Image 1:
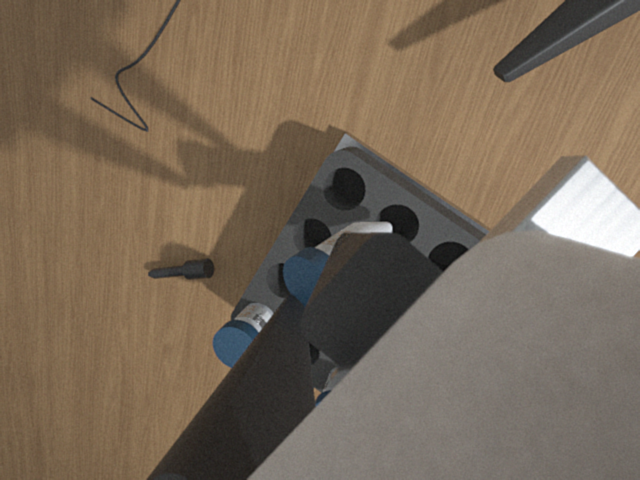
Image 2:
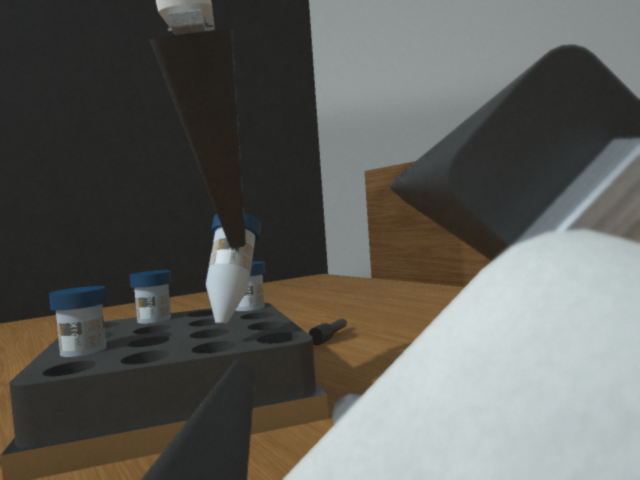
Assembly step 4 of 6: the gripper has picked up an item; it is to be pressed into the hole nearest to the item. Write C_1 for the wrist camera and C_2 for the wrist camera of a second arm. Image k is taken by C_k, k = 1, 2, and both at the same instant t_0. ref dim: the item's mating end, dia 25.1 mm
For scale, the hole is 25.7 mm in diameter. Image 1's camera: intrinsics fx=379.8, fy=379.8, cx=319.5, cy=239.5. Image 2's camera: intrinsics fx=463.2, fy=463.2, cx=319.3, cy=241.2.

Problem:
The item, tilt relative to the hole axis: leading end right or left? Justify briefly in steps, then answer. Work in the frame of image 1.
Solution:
Leading end at (387, 227)
50 mm back along its center line: (330, 269)
If it were straight, that would be at (376, 257)
The difference has a component of 41.5 px left
At about 2.21 px/mm, that's 41.5 / 2.21 = 18.8 mm
Its back end leans asin(18.8 / 50) = 22° that way, so its leading end points right
So: right
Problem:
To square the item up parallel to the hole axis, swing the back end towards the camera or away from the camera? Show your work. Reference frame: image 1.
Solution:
Leading end at (387, 227)
50 mm back along its center line: (330, 269)
If it were straight, that would be at (376, 257)
The difference has a component of 30.2 px away from the camera
At about 2.03 px/mm, that's 30.2 / 2.03 = 14.9 mm
Its back end leans asin(14.9 / 50) = 17° that way, so its leading end points towards the camera
So: towards
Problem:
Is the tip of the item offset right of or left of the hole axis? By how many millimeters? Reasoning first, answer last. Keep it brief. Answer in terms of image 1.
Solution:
Leading end at (387, 227), hole at (396, 225)
Gap along the axis ≈ 13.0 mm
Pushed straight in, it lands at (389, 221)
Its miss has a component of 8.3 px left
Scale that way ≈ 1.73 px/mm
Offset = 8.3 / 1.73 = 4.8 mm
So: 4.8 mm left
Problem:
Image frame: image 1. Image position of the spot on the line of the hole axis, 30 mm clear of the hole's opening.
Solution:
(392, 241)
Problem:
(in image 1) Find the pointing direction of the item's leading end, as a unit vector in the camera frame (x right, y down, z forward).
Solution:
[0.65, -0.42, 0.64]
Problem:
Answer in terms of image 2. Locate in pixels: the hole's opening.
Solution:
(214, 347)
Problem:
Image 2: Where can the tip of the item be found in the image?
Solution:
(221, 323)
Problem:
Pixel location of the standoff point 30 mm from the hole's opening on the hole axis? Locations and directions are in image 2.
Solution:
(209, 295)
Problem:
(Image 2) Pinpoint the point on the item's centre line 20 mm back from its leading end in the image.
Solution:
(226, 291)
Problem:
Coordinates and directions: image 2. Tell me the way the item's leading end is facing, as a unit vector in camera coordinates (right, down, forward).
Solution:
[-0.07, 0.91, -0.42]
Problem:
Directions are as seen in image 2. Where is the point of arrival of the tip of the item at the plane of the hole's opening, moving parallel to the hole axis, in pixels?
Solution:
(222, 345)
